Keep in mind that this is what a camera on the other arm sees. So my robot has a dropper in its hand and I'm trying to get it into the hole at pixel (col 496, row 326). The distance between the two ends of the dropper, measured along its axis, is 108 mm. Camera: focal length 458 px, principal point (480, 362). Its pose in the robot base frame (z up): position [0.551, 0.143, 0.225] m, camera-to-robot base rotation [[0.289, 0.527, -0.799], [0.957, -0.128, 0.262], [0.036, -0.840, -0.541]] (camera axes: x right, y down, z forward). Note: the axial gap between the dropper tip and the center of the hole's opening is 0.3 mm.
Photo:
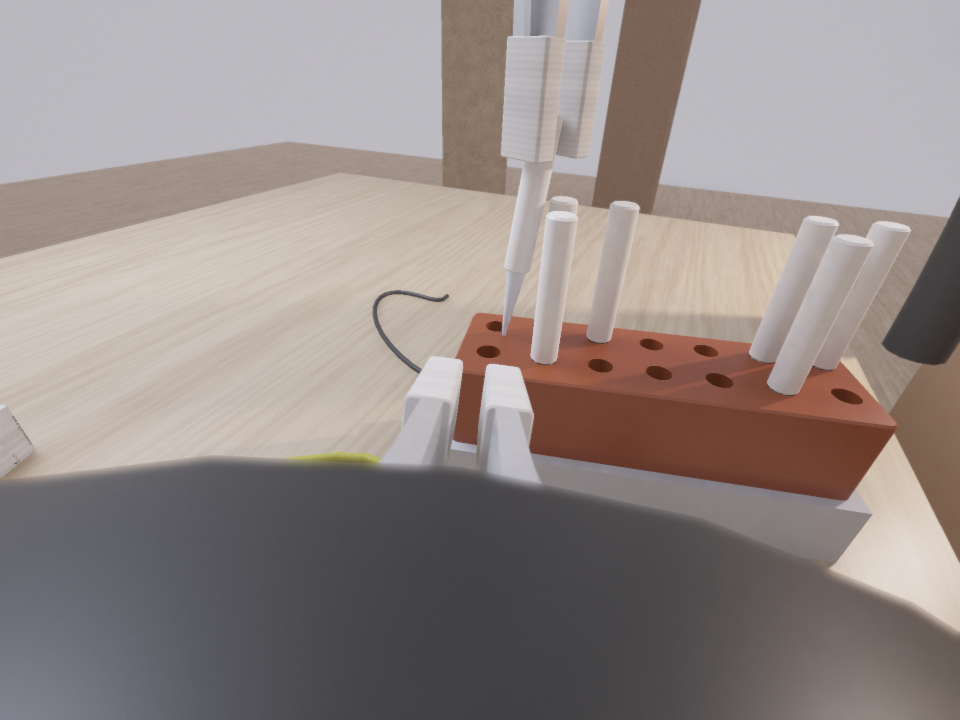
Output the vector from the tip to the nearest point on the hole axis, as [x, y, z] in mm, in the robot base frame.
[-10.8, -0.3, 0.0]
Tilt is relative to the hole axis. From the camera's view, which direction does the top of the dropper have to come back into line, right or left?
Left
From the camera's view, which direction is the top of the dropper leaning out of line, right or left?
Right
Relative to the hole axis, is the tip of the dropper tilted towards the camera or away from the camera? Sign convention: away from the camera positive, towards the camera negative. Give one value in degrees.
-5
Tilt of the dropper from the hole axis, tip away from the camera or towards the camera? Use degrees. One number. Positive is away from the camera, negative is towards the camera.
-5
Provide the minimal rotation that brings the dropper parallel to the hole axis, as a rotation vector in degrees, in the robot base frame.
[8, 2, 0]
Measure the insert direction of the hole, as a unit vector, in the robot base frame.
[0.00, 0.00, -1.00]
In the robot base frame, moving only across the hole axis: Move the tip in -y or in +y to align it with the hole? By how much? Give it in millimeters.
-y, 0.3 mm
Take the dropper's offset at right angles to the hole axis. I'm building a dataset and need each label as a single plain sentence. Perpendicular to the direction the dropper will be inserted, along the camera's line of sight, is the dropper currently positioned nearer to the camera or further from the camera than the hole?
It is positioned nearer to the camera.
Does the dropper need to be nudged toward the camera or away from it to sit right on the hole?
Away from it
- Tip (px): (503, 334)
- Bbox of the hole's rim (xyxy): [485, 321, 507, 331]
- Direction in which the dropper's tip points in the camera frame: [-0.16, 0.87, 0.47]
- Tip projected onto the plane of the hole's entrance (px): (503, 335)
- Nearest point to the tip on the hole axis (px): (496, 325)
